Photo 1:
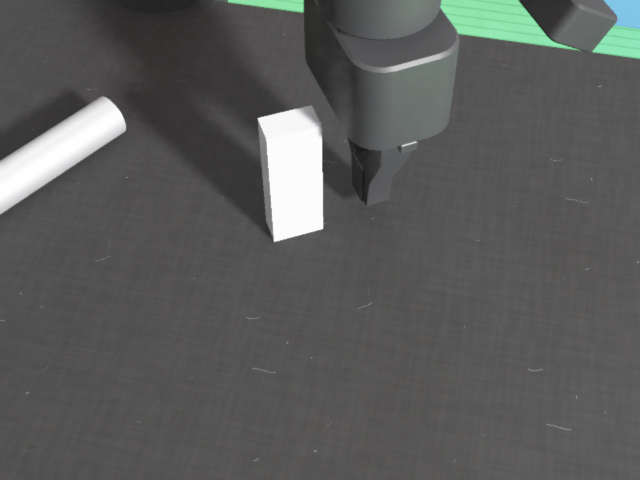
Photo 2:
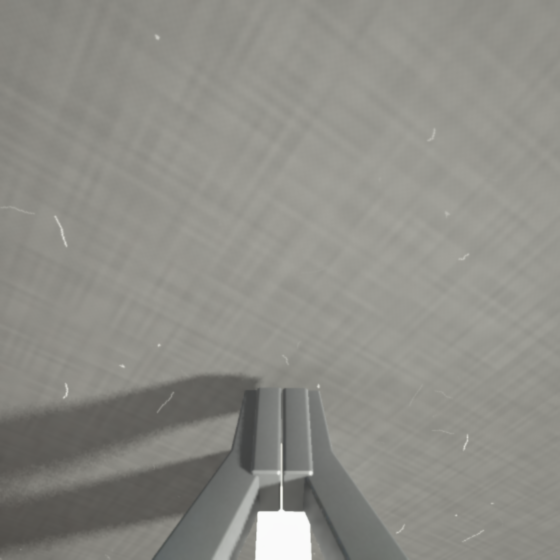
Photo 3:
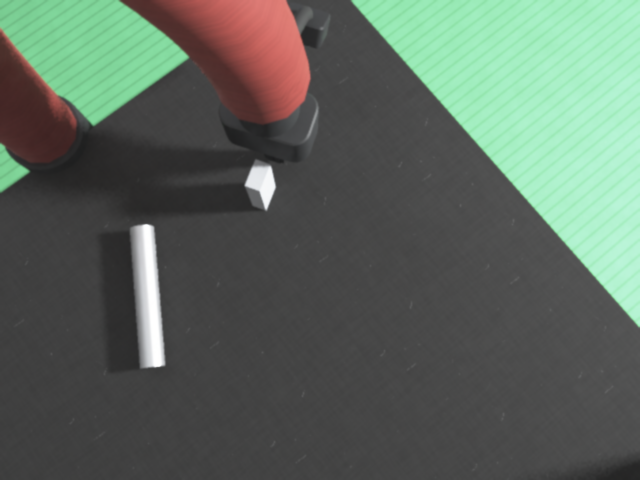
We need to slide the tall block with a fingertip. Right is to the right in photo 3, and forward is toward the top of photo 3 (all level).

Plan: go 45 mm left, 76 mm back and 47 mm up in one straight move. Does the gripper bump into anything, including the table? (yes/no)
yes
